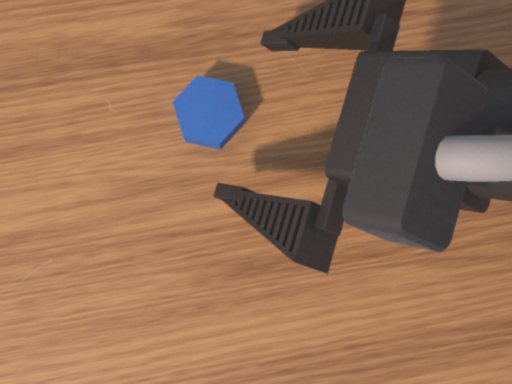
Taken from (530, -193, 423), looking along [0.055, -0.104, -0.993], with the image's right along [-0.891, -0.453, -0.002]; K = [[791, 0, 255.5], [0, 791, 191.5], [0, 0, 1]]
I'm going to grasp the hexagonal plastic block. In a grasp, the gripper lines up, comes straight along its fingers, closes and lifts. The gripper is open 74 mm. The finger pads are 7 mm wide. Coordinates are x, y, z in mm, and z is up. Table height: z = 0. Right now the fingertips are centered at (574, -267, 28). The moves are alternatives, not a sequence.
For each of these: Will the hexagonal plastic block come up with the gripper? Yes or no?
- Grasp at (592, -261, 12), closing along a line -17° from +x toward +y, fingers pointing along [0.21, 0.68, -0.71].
Yes
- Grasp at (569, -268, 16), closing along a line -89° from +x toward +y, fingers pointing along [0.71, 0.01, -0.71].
No
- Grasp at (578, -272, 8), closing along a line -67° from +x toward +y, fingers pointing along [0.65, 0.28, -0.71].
No
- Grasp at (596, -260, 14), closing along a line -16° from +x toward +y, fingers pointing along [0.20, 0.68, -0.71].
Yes
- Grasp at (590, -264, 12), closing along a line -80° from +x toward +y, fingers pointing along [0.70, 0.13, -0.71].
Yes
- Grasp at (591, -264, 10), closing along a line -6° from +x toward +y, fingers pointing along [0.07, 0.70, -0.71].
Yes
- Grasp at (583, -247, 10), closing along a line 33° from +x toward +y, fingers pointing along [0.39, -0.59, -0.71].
No
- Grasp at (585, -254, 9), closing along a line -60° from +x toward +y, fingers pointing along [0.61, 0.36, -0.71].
Yes
